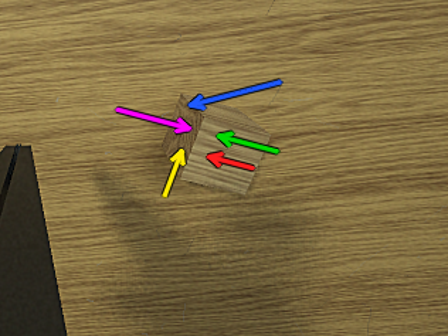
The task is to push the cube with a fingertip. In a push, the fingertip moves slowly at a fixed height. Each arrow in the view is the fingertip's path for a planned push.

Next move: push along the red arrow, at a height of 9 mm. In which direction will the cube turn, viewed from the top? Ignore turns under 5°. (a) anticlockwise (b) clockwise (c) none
b
